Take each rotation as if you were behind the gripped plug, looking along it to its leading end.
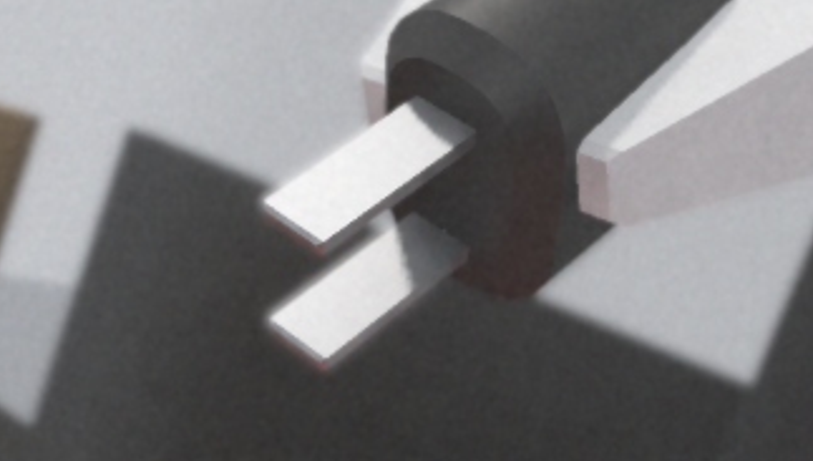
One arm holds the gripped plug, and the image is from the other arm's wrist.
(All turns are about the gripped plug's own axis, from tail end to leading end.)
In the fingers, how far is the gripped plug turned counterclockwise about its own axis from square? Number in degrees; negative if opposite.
+13
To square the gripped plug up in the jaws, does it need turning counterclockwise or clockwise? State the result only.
Clockwise
